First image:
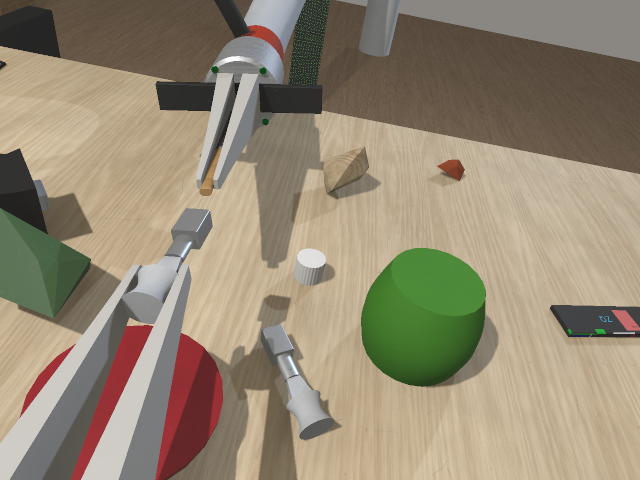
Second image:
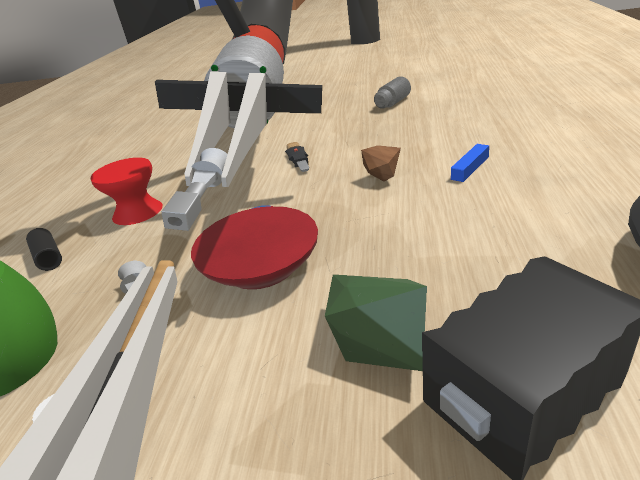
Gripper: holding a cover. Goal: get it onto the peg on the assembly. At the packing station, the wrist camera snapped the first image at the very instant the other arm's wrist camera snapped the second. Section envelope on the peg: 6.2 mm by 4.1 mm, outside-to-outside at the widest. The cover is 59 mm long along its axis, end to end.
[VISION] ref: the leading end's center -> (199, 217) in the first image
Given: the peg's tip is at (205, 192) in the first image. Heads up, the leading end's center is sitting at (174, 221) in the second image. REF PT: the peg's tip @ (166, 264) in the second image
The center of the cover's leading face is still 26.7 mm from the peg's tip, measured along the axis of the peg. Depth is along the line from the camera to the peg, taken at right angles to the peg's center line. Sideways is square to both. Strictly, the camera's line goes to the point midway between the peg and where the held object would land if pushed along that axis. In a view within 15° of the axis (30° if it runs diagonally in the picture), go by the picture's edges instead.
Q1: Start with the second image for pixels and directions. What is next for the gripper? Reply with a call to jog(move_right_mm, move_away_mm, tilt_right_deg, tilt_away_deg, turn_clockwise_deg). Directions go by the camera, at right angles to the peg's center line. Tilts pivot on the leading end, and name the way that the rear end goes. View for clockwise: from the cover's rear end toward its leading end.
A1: jog(3.8, 1.2, -6, 4, 2)
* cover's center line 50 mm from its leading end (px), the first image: (153, 291)
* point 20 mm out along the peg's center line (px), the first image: (197, 214)
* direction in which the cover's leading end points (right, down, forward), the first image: [0.13, -0.58, 0.80]
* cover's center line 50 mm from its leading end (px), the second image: (210, 168)
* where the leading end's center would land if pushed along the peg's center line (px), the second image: (158, 258)
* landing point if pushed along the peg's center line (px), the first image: (210, 187)
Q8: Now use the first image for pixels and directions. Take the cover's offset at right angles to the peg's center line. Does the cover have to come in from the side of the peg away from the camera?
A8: No
